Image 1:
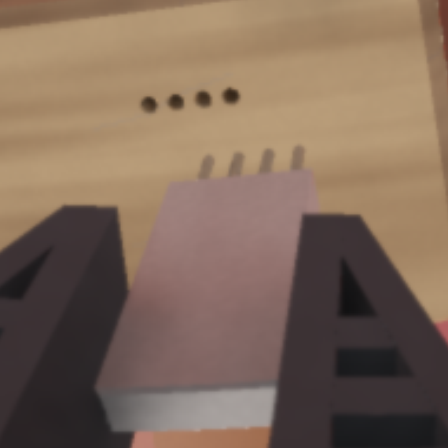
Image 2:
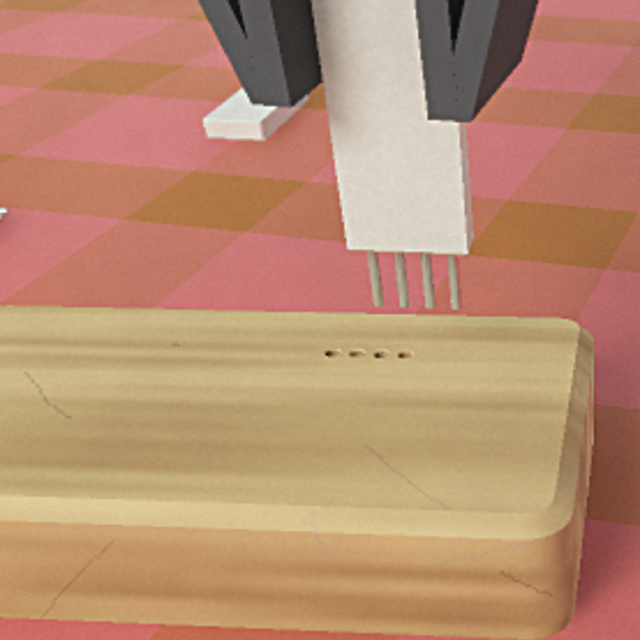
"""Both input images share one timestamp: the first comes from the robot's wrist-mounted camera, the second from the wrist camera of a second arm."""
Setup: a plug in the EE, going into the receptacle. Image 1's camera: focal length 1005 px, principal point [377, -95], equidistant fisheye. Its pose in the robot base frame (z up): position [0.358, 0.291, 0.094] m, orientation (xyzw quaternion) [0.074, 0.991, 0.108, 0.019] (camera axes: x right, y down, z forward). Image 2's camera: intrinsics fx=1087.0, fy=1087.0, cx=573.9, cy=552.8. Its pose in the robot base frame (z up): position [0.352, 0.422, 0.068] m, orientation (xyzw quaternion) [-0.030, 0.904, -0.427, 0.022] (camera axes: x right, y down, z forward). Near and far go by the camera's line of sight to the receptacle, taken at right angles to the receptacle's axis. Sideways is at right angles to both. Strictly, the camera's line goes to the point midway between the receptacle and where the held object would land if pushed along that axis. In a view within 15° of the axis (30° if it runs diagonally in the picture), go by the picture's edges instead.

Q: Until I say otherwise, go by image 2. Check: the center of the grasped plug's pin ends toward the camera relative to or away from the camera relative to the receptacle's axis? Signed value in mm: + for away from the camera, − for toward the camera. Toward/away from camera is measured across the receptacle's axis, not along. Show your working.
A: Image 2: tip at [417, 305], receptacle at [369, 353]
Image 1: tip at [253, 155], receptacle at [189, 100]
Let g be the gap along the axis, d the offset away from image 2's camera, and s the offset to the right in image 2
s ≈ 5.4 mm
In image 2 it looks 4.0 mm out along the axis: 0.88 g + 0.47 d - 0.01 s = 4.0
In image 1 it looks 1.8 mm out along the axis: 0.45 g - 0.57 d - 0.69 s = 1.8
Solving: g = 6.9 mm, d = -4.3 mm
So: -4.3
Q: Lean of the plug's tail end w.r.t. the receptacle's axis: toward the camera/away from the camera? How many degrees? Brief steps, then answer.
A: If it were straight, the plug would be seen about 64° from end-on
It's seen about 62° from end-on
Its tail end leans 64 - 62 = 2° toward the camera, so its tip points away from the camera
So: toward, 2 degrees
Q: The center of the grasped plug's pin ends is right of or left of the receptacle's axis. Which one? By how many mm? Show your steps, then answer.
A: Tip at [417, 305], receptacle at [369, 353]
Gap along the axis ≈ 6.9 mm
Pushed straight in, it lands at [424, 368]
Its miss has a component of 53.2 px right
Scale that way ≈ 9.88 px/mm
Offset = 53.2 / 9.88 = 5.4 mm
So: right, 5.4 mm
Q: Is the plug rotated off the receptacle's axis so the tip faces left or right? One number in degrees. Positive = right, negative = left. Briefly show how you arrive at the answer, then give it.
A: Tip at [417, 305]
20 mm back along its center line: [395, 93]
If it were straight, that would be at [393, 90]
The difference has a component of 1.8 px right
At about 11.84 px/mm, that's 1.8 / 11.84 = 0.2 mm
Its tail end leans asin(0.2 / 20) = 1° that way, so its tip points left
So: -1
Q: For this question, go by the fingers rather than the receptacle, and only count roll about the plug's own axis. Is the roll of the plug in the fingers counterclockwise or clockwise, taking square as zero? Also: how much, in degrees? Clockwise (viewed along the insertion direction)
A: counterclockwise, 8 degrees
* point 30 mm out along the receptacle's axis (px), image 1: [99, 288]
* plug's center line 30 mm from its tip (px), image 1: [197, 400]
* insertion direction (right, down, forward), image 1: [0.02, -0.22, 0.98]
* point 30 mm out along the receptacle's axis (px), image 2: [322, 42]
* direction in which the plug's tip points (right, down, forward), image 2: [0.00, 0.75, 0.66]
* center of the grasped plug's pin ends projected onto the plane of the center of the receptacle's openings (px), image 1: [264, 120]
